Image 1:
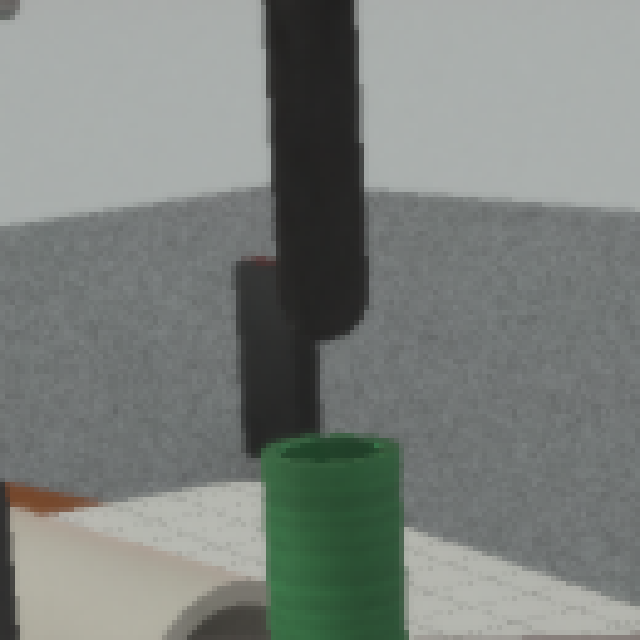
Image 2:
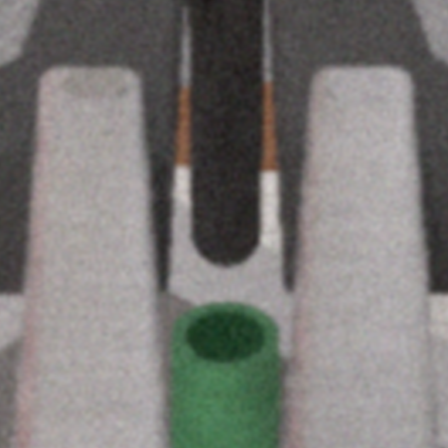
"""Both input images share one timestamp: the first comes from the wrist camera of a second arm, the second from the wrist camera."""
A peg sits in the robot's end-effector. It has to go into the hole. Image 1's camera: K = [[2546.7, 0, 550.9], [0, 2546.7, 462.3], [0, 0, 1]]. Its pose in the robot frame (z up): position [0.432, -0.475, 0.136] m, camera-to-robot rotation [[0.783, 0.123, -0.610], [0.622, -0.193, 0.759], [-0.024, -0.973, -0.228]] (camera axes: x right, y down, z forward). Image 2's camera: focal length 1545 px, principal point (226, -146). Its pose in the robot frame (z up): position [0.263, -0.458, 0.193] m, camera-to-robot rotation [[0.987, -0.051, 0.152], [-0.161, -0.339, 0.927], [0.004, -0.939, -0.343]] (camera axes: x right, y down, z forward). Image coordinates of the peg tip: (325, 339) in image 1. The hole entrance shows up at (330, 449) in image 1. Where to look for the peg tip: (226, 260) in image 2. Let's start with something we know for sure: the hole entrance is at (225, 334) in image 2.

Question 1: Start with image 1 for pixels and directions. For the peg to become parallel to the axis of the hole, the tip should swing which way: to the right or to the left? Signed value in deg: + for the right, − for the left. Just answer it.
-0.1
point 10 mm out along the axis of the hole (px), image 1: (325, 332)
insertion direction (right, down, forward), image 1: [0.02, 0.97, 0.23]
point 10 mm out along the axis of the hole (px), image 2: (226, 255)
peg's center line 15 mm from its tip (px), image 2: (226, 134)
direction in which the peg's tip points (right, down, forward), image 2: [0.00, 0.94, 0.34]
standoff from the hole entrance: 0.94 cm
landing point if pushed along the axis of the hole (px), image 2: (225, 335)
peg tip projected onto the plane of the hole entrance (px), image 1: (330, 449)
